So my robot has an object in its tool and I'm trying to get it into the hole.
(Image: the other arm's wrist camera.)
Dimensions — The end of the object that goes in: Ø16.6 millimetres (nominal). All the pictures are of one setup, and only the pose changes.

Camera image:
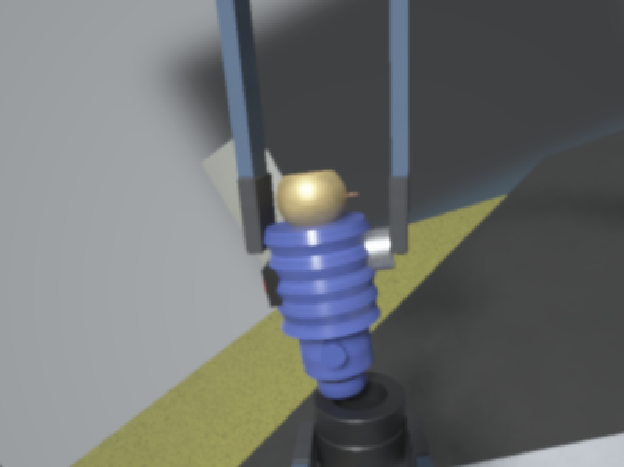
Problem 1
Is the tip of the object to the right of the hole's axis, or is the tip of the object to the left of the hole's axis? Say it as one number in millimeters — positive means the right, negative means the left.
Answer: -5

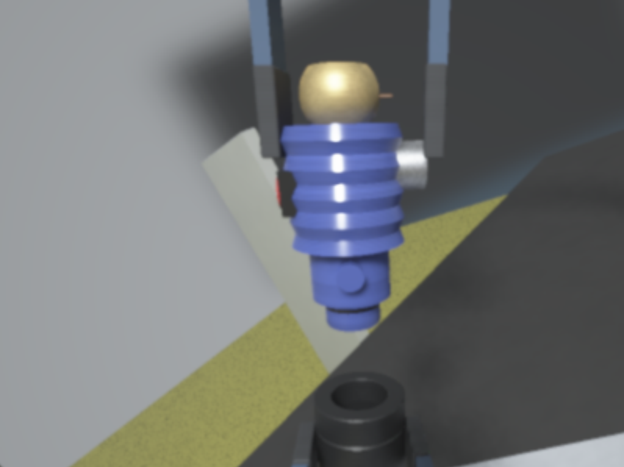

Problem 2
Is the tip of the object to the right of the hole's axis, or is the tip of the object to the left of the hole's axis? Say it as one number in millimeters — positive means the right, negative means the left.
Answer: -1

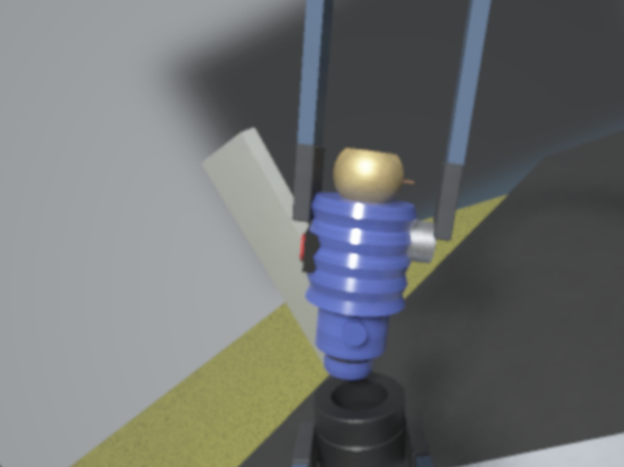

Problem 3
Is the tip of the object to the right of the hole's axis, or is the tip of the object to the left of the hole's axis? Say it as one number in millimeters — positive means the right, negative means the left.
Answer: -3

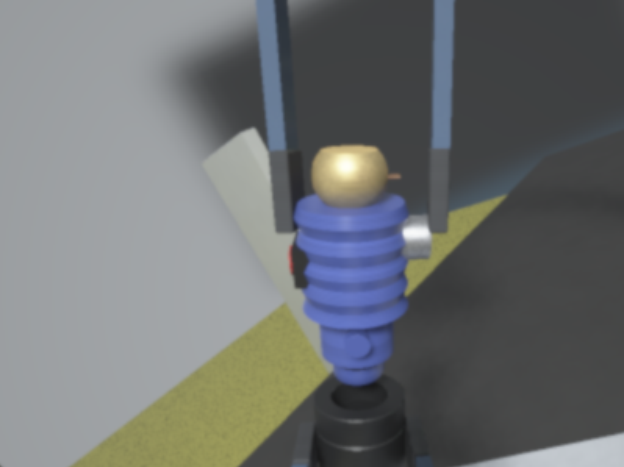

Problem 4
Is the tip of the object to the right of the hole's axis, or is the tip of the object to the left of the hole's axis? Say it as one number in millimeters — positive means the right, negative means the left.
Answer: 0

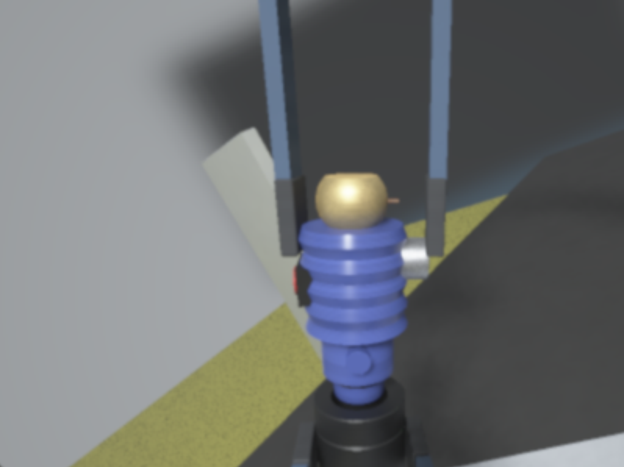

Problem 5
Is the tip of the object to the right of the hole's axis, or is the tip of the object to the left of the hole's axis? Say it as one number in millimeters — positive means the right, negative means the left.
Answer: 0

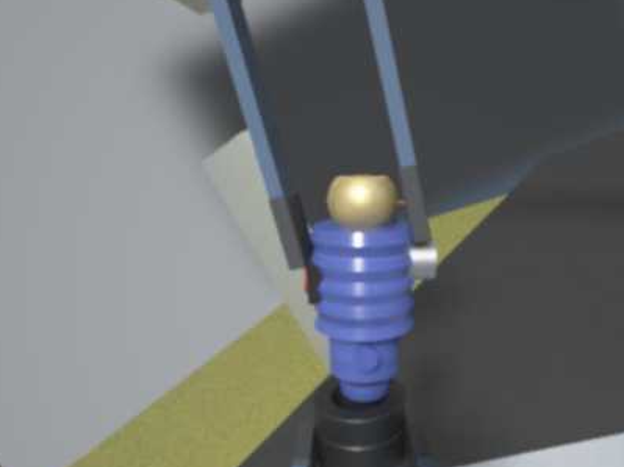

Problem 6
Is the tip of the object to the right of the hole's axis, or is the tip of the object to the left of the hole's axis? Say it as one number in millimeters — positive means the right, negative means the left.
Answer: 2

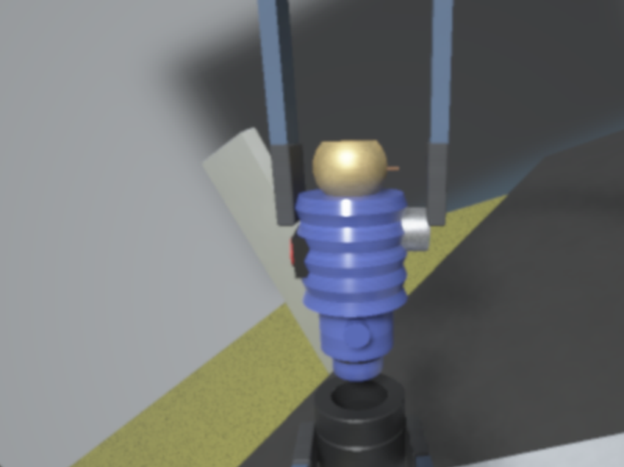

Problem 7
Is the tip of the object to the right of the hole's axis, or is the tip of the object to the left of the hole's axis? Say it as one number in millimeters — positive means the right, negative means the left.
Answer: 0

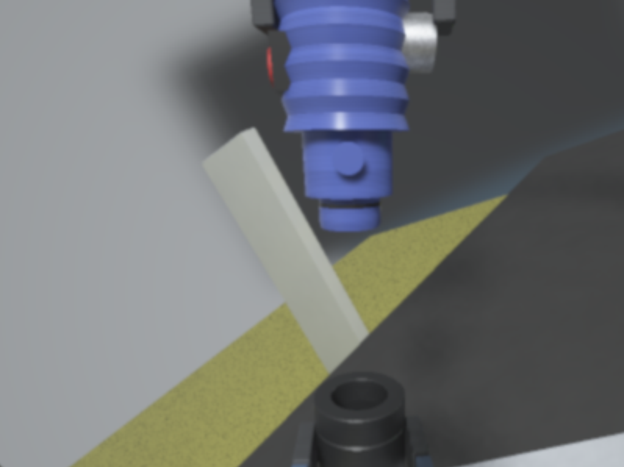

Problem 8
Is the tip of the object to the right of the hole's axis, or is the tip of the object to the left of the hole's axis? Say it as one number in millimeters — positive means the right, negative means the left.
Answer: -1
